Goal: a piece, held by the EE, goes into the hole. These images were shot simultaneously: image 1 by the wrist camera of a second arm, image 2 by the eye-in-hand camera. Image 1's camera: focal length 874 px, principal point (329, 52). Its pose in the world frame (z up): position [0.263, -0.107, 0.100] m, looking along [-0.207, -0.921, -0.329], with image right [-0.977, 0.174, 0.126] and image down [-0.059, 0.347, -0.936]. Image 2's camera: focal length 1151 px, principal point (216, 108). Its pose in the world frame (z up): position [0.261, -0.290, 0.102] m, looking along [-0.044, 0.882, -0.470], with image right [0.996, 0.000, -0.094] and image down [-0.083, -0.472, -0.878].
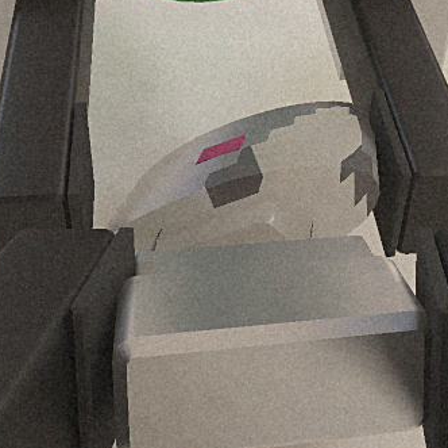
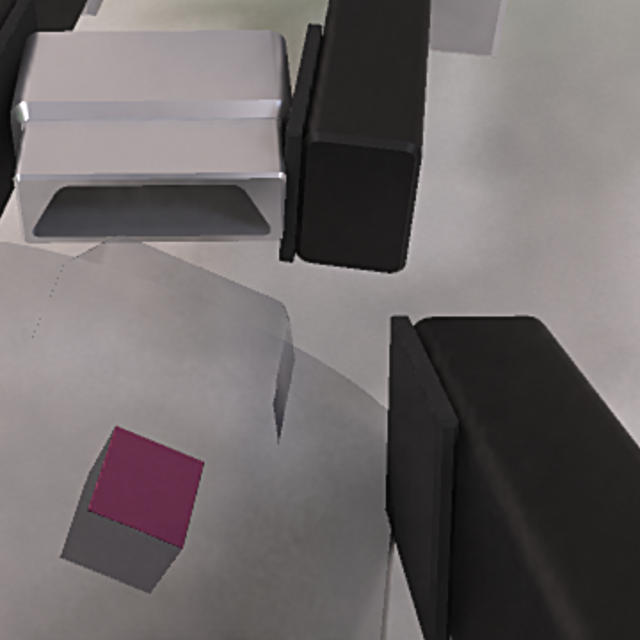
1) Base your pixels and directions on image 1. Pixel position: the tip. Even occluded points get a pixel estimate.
(213, 263)
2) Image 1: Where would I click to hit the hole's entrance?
(252, 279)
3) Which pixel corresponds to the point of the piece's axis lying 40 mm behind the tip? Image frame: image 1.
(249, 164)
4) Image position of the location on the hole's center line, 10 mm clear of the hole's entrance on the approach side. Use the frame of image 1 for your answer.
(243, 246)
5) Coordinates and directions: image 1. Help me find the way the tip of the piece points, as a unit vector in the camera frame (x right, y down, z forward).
[-0.03, 0.19, -0.98]
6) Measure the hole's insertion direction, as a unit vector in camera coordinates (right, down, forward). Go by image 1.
[0.19, 0.18, -0.96]
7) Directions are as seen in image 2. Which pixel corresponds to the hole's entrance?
(151, 211)
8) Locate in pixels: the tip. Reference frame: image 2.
(191, 289)
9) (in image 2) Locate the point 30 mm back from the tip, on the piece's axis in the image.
(103, 580)
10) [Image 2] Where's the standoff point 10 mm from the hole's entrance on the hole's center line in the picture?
(148, 285)
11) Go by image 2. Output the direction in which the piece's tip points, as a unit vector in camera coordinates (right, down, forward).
[0.20, -0.60, 0.77]
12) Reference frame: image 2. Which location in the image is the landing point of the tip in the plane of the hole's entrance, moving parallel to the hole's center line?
(191, 222)
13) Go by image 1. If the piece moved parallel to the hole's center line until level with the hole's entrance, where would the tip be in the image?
(218, 295)
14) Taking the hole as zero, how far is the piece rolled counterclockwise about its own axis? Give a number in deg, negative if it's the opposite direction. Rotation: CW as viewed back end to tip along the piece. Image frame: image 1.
-21
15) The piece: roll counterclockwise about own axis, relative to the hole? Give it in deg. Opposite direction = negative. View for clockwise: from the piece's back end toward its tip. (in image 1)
-21
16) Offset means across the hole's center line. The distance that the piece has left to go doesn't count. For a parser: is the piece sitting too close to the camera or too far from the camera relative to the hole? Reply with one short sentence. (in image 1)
It is too far from the camera.
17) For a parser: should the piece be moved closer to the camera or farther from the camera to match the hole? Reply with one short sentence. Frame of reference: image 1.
It should be moved closer to the camera.
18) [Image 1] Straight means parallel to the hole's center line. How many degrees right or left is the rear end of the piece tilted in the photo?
13° right.
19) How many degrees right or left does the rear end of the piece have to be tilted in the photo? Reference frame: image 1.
13° left.
